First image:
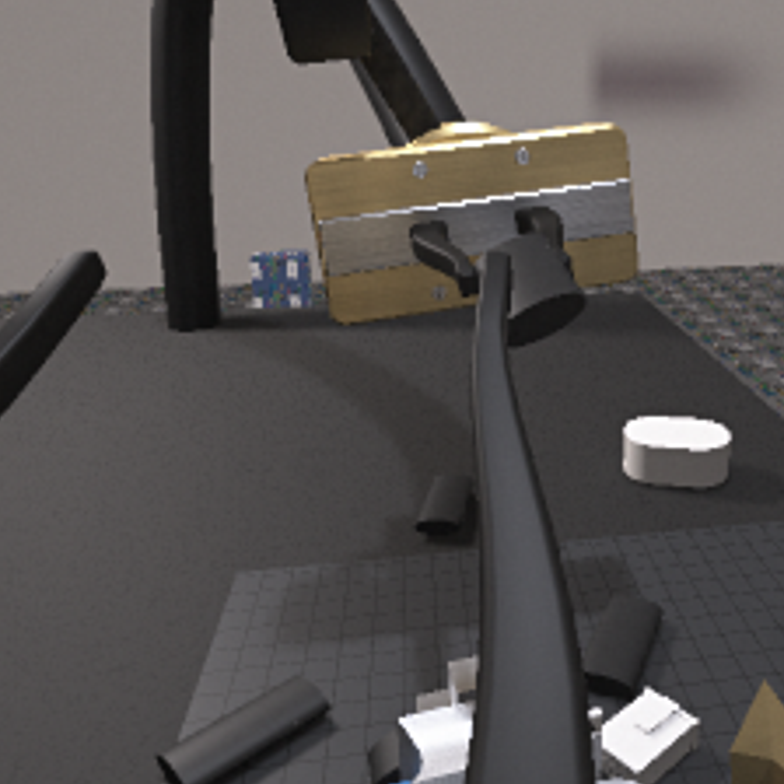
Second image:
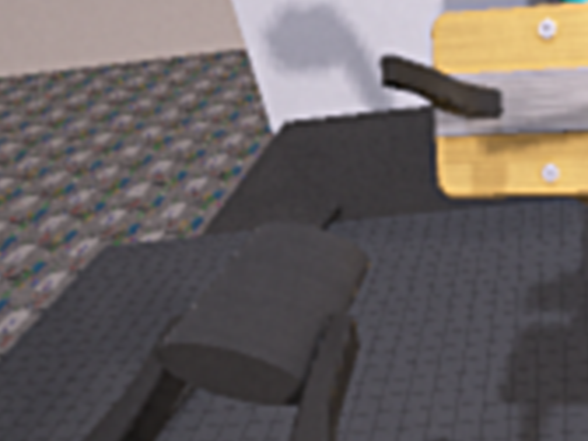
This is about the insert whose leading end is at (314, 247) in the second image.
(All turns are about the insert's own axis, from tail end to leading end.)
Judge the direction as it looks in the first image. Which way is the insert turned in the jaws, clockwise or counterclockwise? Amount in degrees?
counterclockwise, 19°
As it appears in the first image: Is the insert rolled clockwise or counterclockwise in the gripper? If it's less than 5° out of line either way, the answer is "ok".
counterclockwise
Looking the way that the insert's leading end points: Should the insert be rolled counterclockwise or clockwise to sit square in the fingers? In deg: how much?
counterclockwise, 19°
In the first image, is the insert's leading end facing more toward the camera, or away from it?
toward
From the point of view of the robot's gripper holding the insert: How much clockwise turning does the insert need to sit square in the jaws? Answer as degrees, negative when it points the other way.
-19
